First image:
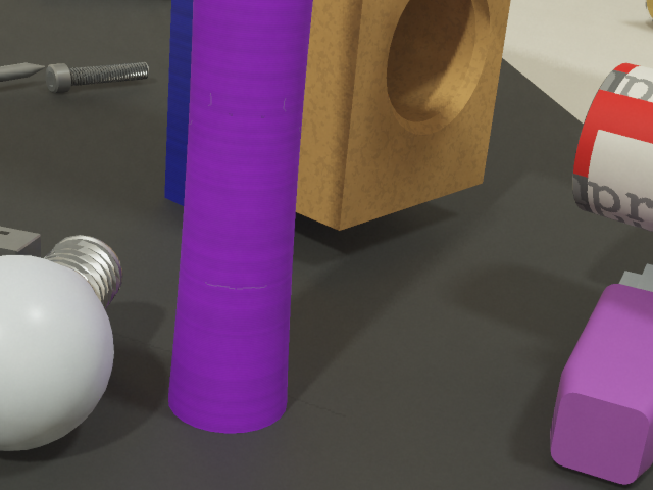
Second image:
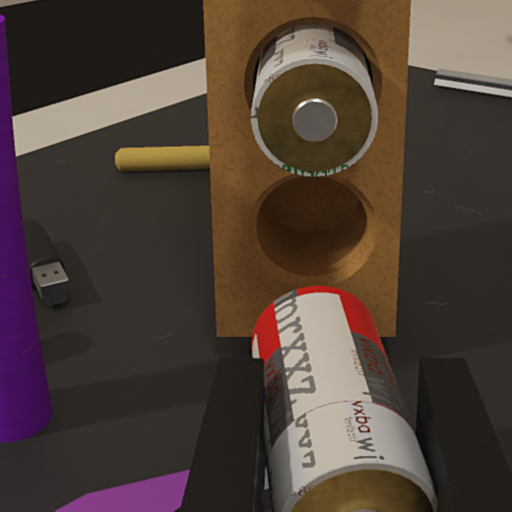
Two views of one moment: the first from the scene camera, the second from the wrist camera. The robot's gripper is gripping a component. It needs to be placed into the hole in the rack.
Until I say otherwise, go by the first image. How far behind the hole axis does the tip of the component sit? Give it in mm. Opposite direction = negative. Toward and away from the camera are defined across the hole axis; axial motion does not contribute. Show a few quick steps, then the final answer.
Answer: The first image: tip at (604, 137), hole at (440, 53)
The second image: tip at (313, 339), hole at (312, 230)
Let g be the gap along the axis, d the offset away from the first image's camera, and s the offset downward in the first image
s ≈ 6.3 mm
In the first image it looks 30.9 mm out along the axis: 0.82 g + 0.57 d - 0.01 s = 30.9
In the second image it looks -0.3 mm across the axis (right is positive): 0.95 d - 0.3 s = -0.3
Solving: g = 36.6 mm, d = 1.7 mm
Answer: 1.7
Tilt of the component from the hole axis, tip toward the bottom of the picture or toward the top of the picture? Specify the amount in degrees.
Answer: Down, 1 degree
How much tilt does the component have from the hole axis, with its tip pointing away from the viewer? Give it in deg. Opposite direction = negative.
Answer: -7
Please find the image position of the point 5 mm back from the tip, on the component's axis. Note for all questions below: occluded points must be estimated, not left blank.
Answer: (631, 144)
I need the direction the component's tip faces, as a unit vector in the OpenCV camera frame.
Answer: [-0.81, -0.30, 0.50]
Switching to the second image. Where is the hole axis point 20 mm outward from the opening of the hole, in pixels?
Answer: (313, 271)
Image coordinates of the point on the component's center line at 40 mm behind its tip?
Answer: (348, 482)
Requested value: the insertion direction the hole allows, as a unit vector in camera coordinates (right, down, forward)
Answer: [0.00, -0.35, 0.94]
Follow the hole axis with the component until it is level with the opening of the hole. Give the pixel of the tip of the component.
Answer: (311, 254)
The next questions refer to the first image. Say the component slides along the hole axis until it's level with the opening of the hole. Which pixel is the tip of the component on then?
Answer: (435, 86)
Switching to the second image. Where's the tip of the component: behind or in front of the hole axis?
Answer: Behind
